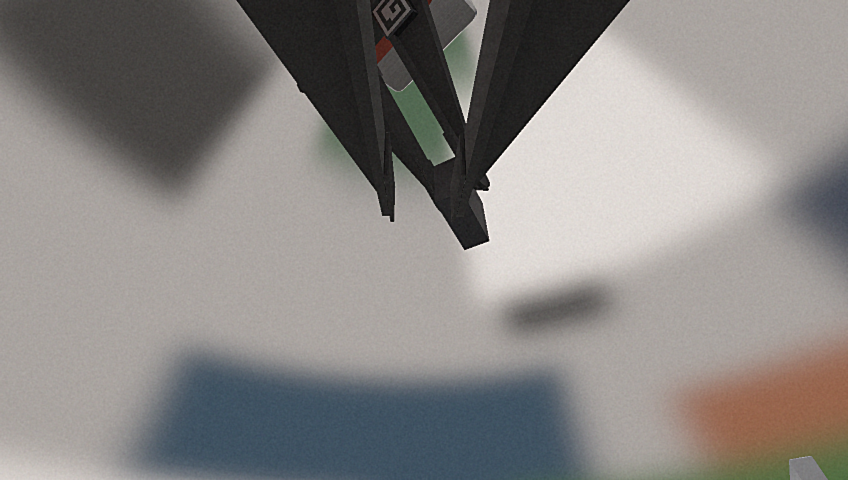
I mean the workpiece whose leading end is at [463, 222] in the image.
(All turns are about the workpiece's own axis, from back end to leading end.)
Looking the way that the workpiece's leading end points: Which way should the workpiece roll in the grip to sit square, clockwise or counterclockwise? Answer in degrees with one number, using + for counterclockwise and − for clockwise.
-17
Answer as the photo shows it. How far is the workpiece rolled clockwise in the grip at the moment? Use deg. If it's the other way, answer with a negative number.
17
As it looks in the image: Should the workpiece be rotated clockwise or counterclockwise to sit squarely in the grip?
counterclockwise
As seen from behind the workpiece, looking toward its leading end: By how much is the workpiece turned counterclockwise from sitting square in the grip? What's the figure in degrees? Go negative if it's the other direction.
17
